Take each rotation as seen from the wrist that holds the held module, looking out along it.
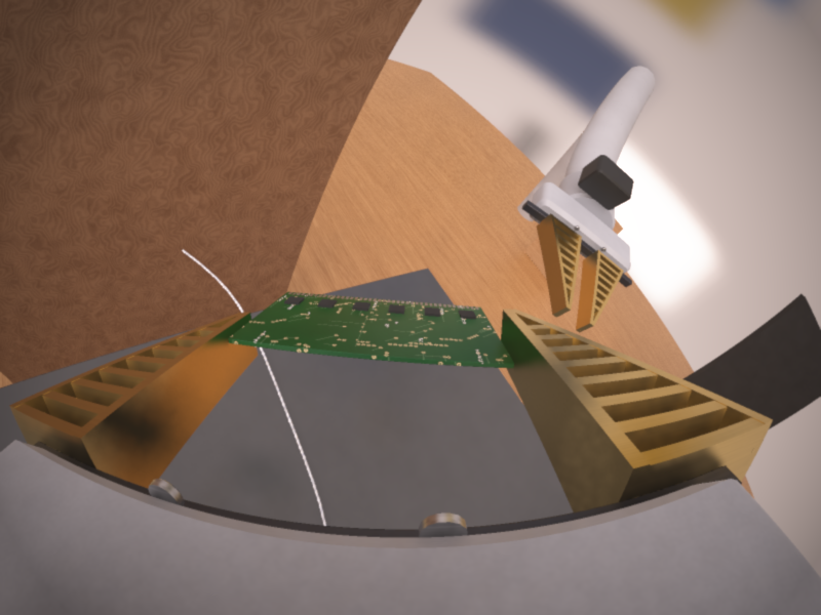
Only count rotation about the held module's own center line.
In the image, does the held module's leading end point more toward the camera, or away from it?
away
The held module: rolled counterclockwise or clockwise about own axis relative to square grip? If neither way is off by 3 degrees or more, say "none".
clockwise
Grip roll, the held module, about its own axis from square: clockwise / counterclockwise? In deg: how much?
6 degrees clockwise
